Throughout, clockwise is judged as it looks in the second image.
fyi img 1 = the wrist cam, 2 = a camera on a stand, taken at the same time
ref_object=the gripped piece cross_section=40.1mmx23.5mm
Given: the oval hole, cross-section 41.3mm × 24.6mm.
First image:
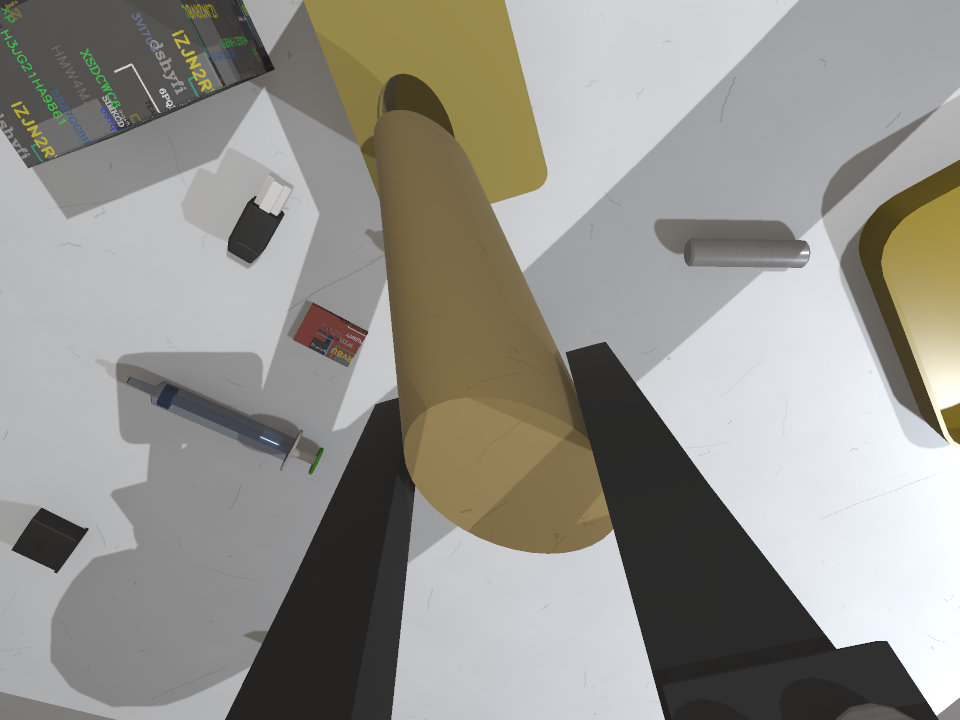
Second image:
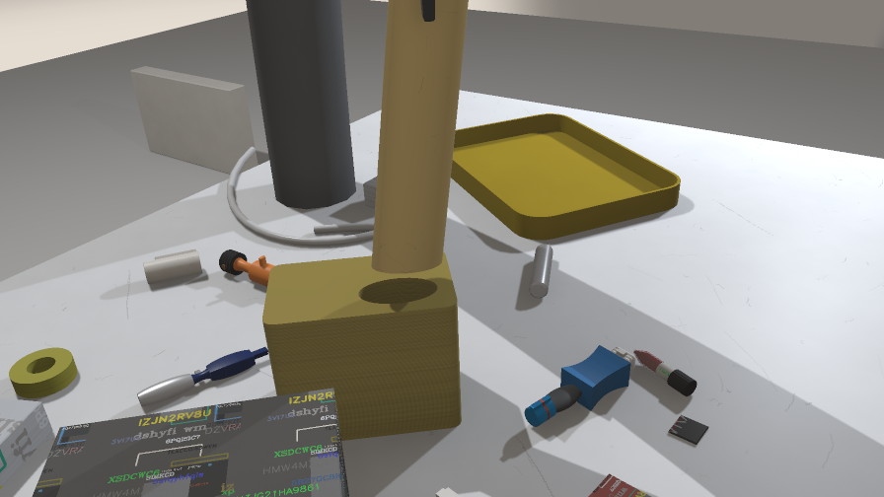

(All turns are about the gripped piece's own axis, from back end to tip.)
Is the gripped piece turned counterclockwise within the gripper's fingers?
yes
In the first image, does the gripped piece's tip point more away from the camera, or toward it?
away
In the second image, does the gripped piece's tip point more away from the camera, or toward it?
away
